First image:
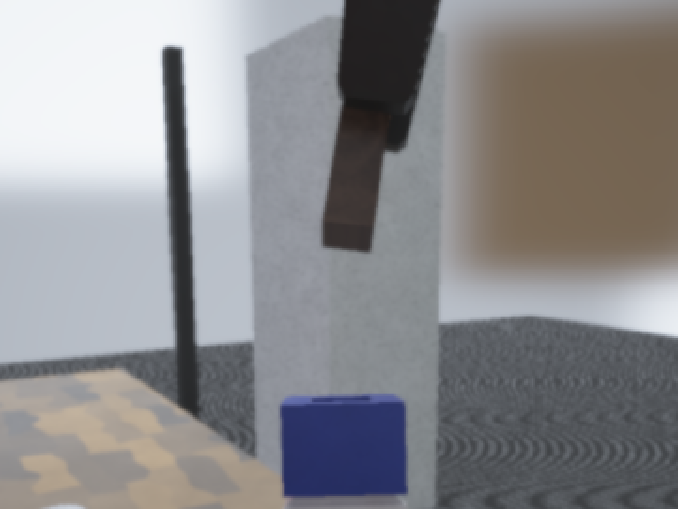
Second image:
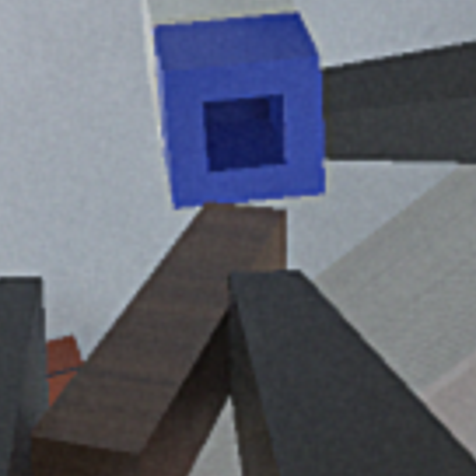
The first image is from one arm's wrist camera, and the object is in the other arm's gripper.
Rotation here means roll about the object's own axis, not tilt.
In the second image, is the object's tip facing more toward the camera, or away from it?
Away
